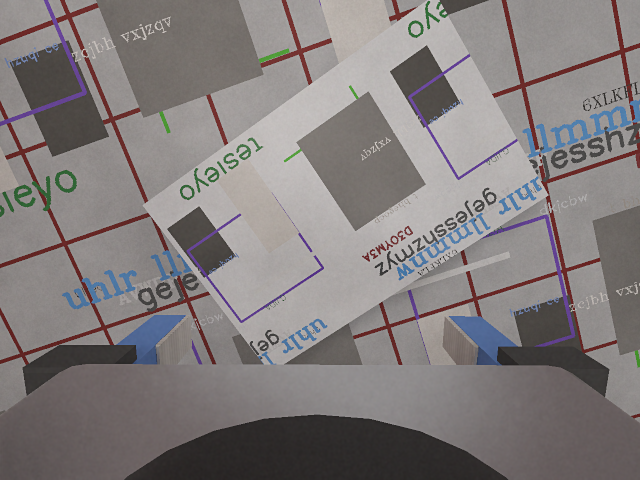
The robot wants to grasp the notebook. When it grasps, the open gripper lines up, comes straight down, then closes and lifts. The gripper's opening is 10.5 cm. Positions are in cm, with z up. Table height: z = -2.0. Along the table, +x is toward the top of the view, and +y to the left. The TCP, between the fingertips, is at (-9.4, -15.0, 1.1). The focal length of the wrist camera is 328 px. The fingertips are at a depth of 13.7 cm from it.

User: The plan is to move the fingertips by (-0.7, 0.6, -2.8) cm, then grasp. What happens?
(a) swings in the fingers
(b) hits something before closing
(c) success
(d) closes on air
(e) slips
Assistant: e

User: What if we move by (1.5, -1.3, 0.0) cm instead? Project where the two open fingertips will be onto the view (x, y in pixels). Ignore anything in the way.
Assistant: (220, 295) and (476, 296)

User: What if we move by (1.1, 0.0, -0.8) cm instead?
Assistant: (197, 298) and (437, 299)

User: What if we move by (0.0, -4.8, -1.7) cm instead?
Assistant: (307, 314) and (531, 315)

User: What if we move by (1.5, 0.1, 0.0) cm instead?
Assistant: (188, 295) and (444, 296)
